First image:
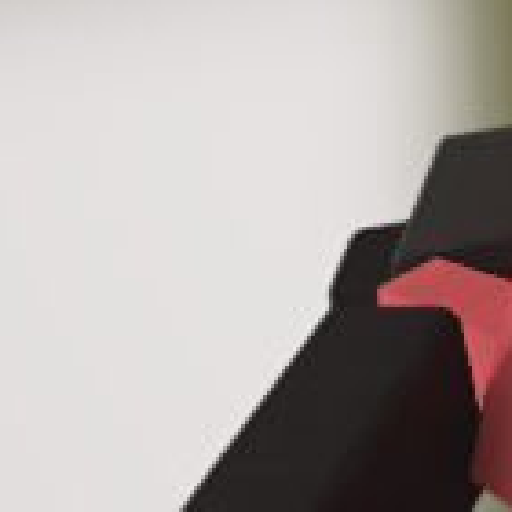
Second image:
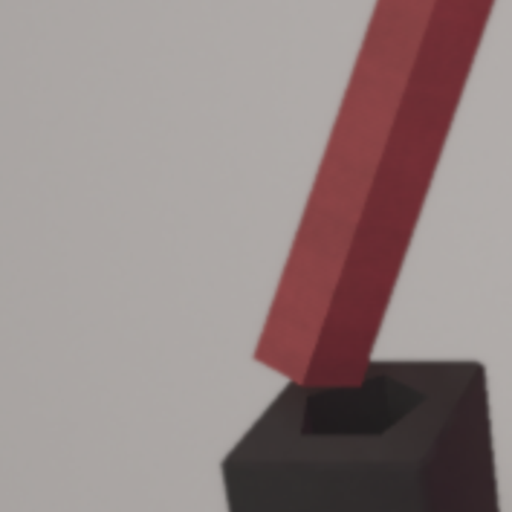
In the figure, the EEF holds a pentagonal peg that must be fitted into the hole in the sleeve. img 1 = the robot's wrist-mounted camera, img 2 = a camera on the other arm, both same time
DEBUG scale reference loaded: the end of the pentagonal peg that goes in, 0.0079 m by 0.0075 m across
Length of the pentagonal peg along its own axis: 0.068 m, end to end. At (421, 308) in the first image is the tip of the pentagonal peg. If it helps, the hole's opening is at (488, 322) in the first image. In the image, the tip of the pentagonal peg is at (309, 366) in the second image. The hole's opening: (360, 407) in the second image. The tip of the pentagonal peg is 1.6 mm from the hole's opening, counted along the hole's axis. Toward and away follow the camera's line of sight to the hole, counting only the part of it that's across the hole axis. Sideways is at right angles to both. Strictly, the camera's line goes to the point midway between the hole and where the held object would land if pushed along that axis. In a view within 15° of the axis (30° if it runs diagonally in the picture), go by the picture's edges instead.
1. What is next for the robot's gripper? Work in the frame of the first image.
Swing the pentagonal peg's back end 14 degrees to the left and 21 degrees away from the viewer, pivoting on its tip. Turn it 22 degrees anticlockwise, as seen from its back end. Shift the pentagonal peg 6 mm to the right and 1 mm away from the viewer. Then slide it straight in.
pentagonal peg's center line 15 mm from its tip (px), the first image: (462, 326)
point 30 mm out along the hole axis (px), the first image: (442, 510)
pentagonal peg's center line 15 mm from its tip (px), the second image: (374, 179)
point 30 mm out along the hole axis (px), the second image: (309, 8)
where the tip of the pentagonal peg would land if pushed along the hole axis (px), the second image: (312, 385)
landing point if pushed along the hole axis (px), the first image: (424, 300)
